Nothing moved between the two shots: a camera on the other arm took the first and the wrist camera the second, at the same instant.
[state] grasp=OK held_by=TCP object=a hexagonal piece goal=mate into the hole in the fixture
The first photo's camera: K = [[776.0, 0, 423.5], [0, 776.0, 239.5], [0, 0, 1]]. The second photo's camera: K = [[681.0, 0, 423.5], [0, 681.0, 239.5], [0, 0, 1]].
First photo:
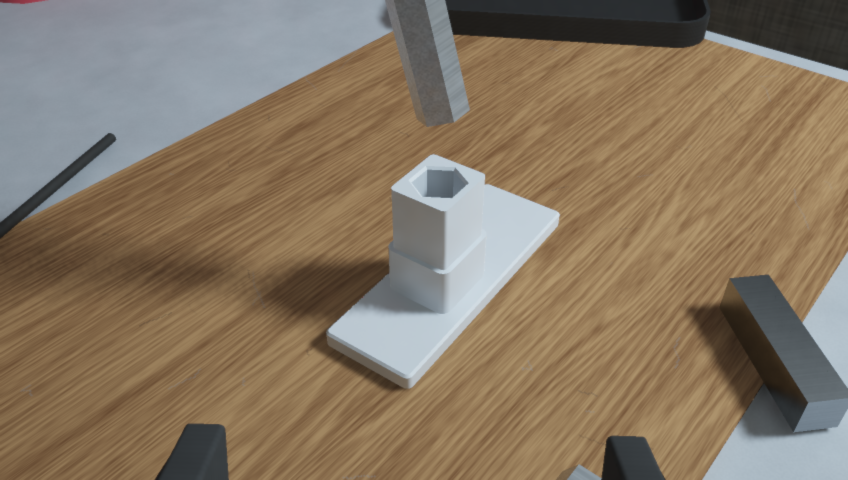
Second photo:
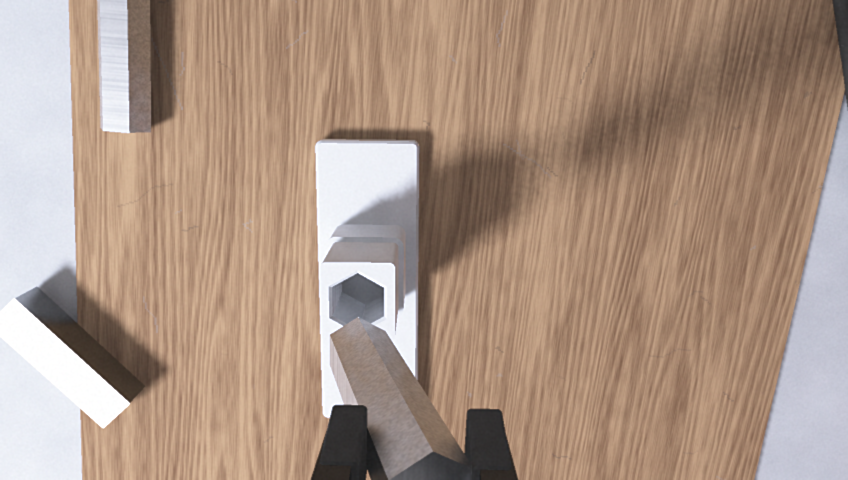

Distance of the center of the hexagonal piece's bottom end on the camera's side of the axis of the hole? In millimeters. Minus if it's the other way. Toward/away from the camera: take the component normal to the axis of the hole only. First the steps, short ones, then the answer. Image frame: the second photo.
The second photo: tip at (357, 347), hole at (357, 302)
The first photo: tip at (443, 114), hole at (438, 181)
Let g be the gap along the axis, d the offset away from the second photo's camera, and s the offset to the right in the second photo
s ≈ 3.8 mm
In the second photo it looks 13.1 mm out along the axis: 0.34 g + 0.94 d - 0.02 s = 13.1
In the first photo it looks 24.0 mm out along the axis: 0.81 g + 0.38 d + 0.45 s = 24.0
Solving: g = 25.2 mm, d = 4.9 mm
Answer: -4.9
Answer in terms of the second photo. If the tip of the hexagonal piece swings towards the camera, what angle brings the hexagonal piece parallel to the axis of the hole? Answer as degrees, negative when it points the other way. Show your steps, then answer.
Tip at (357, 347)
50 mm back along its center line: (395, 424)
If it were straight, that would be at (336, 431)
The difference has a component of 17.7 px closer to the camera
At about 3.88 px/mm, that's 17.7 / 3.88 = 4.6 mm
Its rear end leans asin(4.6 / 50) = 5° that way, so its tip points farther from the camera
Answer: 5
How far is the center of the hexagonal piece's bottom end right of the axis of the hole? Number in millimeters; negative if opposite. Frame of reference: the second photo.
3.8
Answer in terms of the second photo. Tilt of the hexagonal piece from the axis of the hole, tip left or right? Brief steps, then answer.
Tip at (357, 347)
50 mm back along its center line: (395, 424)
If it were straight, that would be at (336, 431)
The difference has a component of 54.7 px right
At about 4.27 px/mm, that's 54.7 / 4.27 = 12.8 mm
Its rear end leans asin(12.8 / 50) = 15° that way, so its tip points left
Answer: Left
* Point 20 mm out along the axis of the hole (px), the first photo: (439, 136)
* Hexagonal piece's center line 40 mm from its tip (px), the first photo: (416, 5)
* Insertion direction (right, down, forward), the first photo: [0.00, 0.76, 0.65]
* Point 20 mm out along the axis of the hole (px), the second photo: (351, 323)
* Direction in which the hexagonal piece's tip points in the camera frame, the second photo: [-0.27, -0.21, 0.94]
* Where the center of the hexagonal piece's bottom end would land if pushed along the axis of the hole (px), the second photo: (365, 319)
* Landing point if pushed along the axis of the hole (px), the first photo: (442, 172)
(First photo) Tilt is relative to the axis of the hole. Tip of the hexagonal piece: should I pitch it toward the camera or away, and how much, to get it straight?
Away, 8°
